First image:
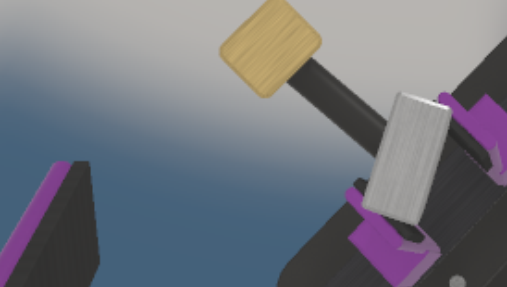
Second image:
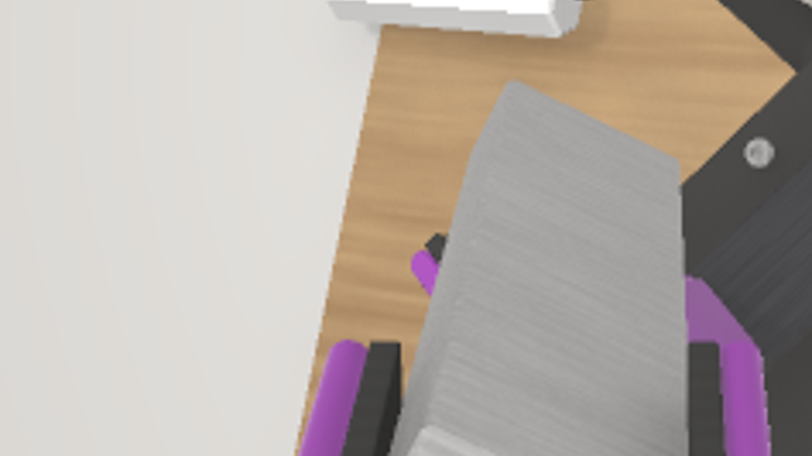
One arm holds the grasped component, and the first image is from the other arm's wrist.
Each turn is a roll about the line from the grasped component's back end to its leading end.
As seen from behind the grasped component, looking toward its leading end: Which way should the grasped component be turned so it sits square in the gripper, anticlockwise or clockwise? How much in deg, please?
anticlockwise, 27°
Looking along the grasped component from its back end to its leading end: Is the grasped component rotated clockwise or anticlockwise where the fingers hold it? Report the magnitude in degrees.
clockwise, 27°
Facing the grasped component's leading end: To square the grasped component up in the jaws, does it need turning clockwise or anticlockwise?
clockwise
